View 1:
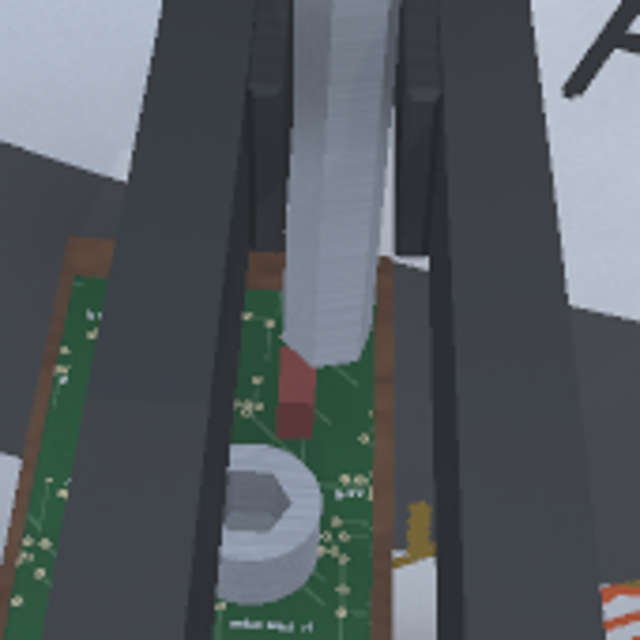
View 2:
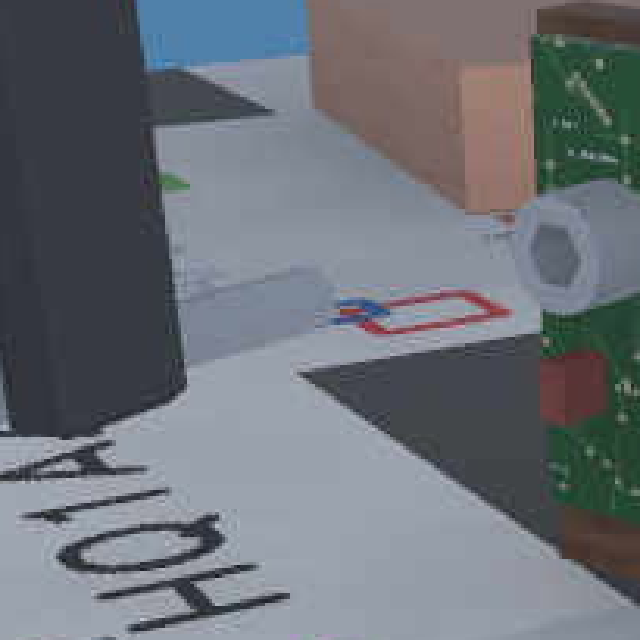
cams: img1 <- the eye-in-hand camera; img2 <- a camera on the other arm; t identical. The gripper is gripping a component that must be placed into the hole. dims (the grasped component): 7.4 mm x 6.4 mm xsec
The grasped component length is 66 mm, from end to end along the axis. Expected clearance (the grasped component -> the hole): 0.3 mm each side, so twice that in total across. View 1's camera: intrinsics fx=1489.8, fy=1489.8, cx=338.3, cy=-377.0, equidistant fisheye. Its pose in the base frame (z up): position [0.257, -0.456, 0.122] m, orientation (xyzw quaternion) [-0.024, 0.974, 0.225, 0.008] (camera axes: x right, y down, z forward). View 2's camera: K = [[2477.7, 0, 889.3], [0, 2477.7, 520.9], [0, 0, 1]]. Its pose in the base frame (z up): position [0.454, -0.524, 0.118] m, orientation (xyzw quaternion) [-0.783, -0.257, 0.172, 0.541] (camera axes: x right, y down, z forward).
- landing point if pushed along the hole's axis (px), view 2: x=513, y=241
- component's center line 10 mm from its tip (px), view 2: x=242, y=317

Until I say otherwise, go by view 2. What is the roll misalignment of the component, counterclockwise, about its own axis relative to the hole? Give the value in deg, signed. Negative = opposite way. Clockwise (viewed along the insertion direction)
+14

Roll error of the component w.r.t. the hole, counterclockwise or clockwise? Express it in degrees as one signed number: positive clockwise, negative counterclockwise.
-14
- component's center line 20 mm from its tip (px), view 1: x=337, y=179
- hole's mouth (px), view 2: x=554, y=255
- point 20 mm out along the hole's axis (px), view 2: x=426, y=293
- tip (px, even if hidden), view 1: x=327, y=337
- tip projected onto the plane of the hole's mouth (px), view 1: x=315, y=510
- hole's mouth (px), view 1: x=249, y=500

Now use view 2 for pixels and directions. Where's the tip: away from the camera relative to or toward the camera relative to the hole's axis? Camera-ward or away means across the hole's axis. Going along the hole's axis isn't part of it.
away

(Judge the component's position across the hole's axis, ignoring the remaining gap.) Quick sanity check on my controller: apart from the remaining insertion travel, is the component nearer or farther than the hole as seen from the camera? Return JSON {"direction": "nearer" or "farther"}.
{"direction": "farther"}
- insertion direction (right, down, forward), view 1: [-0.04, 0.90, 0.44]
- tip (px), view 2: x=316, y=296
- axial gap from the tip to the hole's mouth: 30 mm
